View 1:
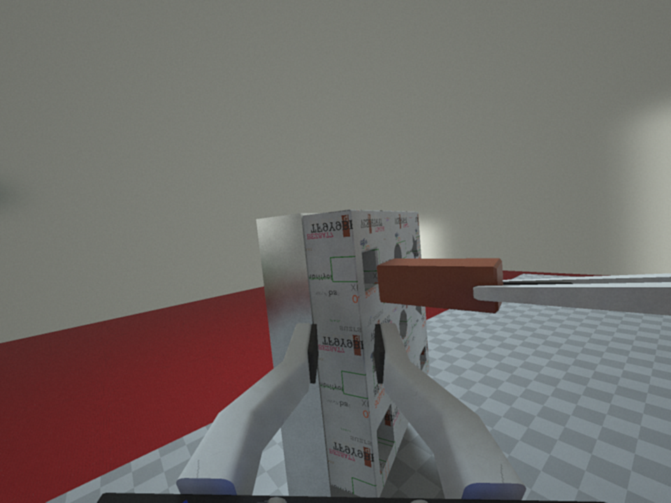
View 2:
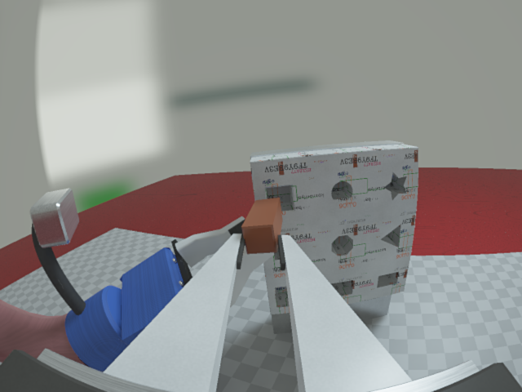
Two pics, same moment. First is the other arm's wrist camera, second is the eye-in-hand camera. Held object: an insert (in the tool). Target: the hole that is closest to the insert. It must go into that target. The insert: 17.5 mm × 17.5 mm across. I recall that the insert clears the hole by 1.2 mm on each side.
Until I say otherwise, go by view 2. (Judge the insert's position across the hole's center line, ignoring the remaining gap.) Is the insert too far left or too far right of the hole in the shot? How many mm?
Left, 9 mm

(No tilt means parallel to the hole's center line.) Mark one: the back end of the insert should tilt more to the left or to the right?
right

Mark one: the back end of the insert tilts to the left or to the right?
left

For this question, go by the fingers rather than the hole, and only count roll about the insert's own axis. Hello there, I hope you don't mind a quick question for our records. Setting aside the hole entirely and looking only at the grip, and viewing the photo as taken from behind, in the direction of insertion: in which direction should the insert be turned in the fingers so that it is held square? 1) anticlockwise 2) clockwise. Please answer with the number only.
2

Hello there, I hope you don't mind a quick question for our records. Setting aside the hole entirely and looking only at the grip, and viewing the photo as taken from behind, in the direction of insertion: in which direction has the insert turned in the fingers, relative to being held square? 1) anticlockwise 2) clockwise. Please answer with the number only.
1

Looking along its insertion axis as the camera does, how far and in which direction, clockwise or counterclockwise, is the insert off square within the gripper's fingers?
It's 10.3° counterclockwise off square in the fingers.

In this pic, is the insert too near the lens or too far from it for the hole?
Too far

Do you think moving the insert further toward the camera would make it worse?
No

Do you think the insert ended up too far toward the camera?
No
